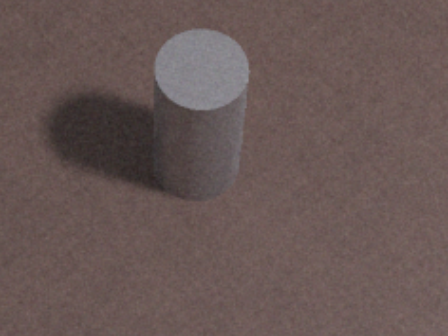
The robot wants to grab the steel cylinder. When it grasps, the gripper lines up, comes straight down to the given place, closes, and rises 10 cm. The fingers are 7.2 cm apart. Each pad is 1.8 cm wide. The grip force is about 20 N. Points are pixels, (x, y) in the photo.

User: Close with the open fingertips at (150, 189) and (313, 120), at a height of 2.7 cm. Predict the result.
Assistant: It's held firmly, and lifts cleanly.
